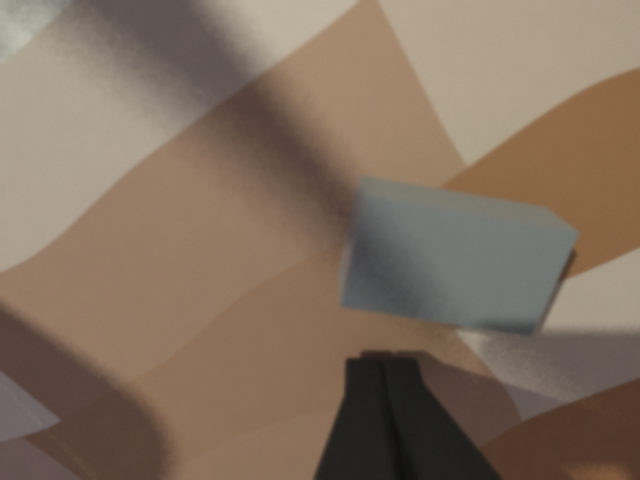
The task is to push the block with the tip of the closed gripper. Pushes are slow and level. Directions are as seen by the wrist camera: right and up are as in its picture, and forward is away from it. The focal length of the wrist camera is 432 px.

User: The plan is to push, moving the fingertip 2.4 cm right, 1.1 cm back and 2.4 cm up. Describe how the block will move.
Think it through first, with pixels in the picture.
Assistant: The push goes from (379, 382) to (494, 290).
In the picture, it goes mostly right.
The center of mass is at (445, 255).
The push's line passes below the center of mass.
Pushing right, below the center of mass, turns it counterclockwise.
Answer: It slides, and turns counterclockwise by about 20° (seen from above).
